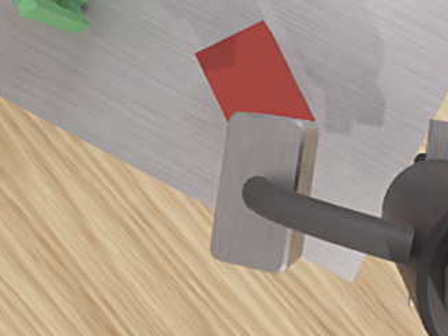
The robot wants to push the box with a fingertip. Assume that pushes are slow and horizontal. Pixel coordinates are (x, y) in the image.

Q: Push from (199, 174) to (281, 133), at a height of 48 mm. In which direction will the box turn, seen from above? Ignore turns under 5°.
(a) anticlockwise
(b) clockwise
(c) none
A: a
